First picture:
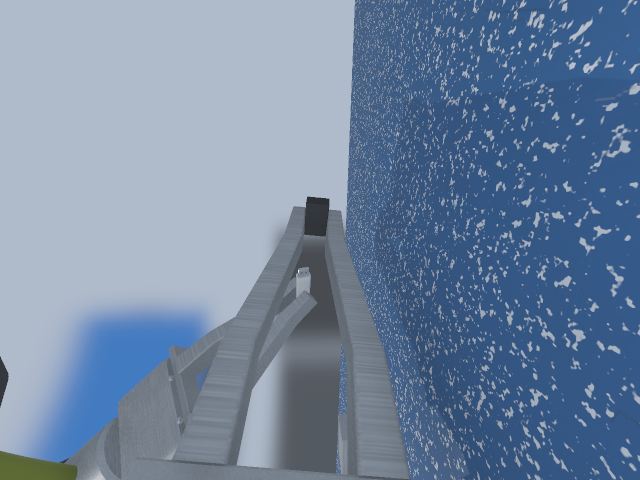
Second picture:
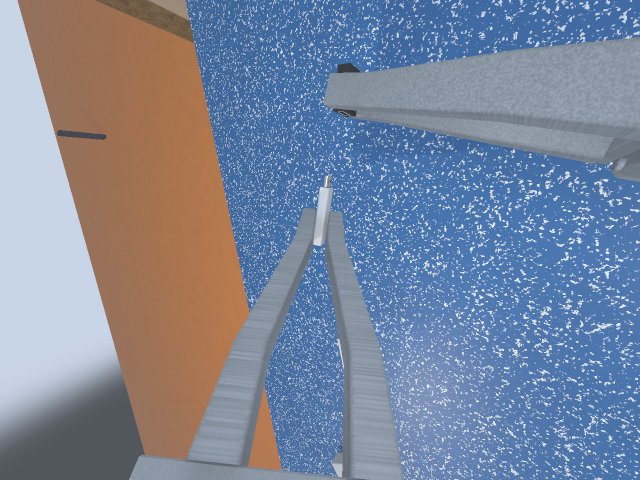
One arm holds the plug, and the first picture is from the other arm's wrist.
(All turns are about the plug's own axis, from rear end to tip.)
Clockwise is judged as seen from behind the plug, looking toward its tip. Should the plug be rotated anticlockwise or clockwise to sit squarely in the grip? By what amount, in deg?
17° clockwise
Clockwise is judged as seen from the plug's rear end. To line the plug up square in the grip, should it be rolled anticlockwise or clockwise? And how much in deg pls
17° clockwise
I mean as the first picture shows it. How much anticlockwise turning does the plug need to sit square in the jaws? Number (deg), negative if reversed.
17
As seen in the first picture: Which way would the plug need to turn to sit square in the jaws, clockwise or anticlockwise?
anticlockwise
